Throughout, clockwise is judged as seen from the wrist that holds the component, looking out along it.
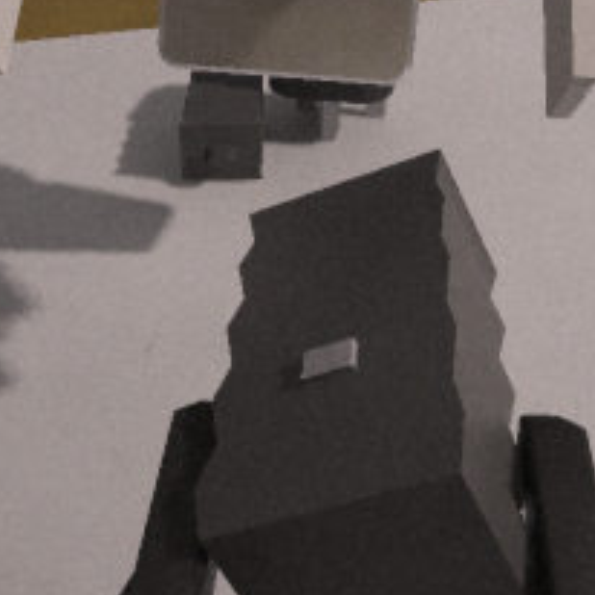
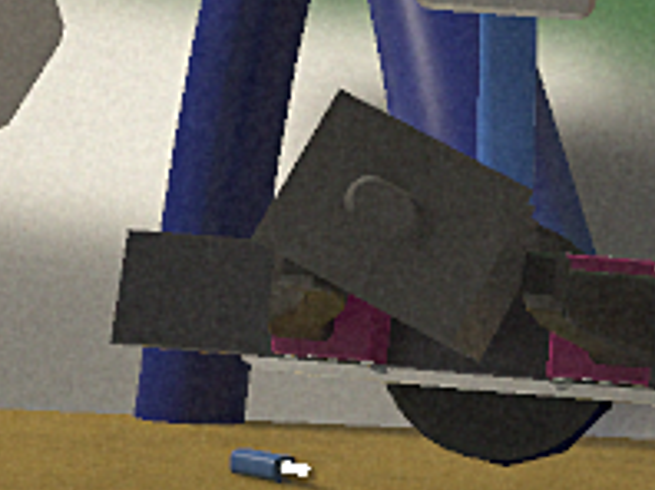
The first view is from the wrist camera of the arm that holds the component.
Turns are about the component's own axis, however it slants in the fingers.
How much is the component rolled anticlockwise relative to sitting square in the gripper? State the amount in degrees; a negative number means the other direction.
24
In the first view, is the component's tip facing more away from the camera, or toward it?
Away
